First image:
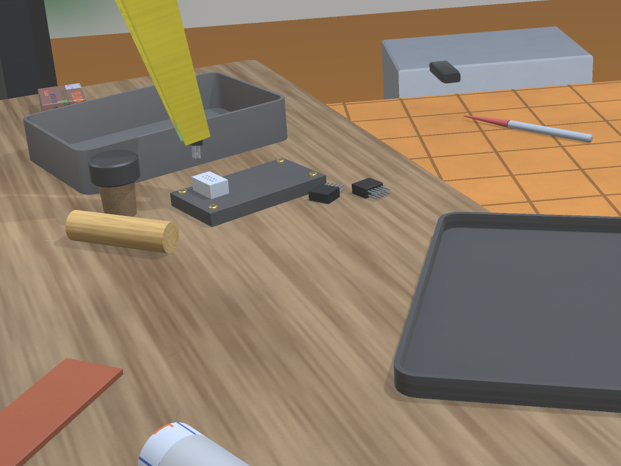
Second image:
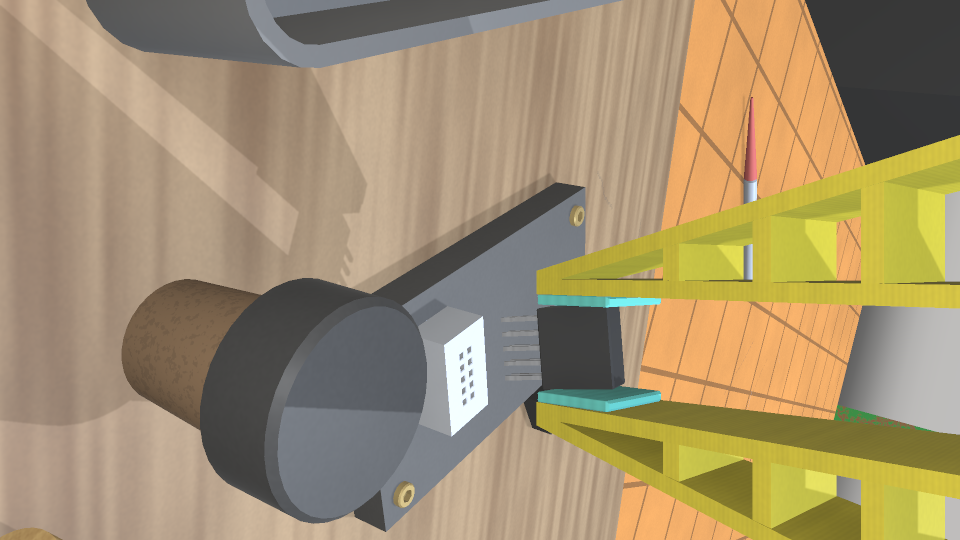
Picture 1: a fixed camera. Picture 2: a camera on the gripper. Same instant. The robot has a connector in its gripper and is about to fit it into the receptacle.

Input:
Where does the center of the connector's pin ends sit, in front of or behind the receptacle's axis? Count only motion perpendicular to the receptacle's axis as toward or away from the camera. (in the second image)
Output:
in front
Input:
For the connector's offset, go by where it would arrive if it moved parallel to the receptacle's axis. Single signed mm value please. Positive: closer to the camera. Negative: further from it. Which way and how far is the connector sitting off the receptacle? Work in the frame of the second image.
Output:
7.2
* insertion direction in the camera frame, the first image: [0.06, 0.91, 0.40]
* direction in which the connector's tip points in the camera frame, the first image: [0.04, 0.99, 0.13]
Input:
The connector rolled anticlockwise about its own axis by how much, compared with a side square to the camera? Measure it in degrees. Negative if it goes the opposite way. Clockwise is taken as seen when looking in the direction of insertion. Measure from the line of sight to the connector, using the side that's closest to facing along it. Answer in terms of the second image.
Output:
+6
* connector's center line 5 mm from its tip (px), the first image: [195, 149]
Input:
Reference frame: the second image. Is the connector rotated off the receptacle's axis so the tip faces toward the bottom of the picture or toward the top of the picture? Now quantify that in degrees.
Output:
down, 16°
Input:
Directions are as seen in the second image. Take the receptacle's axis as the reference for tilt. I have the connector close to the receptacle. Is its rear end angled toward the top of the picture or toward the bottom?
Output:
Top
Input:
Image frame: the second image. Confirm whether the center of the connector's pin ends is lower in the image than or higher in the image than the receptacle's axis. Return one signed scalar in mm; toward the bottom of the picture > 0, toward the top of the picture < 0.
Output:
-7.1
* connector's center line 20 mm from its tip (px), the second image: [615, 345]
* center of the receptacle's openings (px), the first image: [209, 178]
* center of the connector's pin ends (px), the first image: [196, 158]
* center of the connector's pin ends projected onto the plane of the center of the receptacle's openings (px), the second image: [459, 333]
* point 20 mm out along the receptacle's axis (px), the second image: [559, 406]
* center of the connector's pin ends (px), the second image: [507, 348]
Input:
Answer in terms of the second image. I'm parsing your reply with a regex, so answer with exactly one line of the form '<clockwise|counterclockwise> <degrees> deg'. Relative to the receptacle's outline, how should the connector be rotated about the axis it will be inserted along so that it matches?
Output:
counterclockwise 21 deg
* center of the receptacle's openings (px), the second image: [467, 376]
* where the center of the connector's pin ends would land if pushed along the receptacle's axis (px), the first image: [198, 174]
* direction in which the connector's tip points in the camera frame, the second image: [-0.88, 0.07, 0.46]
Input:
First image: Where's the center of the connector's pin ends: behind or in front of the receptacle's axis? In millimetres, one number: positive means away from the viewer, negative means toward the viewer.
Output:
+7.9
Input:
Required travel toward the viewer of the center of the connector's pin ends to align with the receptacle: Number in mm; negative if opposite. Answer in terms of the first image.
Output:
+7.9
